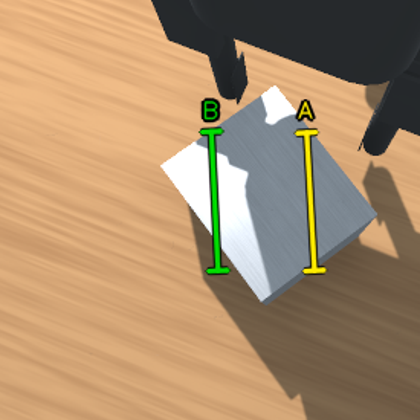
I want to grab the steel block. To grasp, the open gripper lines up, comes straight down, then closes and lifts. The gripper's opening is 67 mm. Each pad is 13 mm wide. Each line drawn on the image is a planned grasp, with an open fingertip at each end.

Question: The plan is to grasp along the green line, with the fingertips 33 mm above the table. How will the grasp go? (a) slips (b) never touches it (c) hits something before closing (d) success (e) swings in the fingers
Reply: a
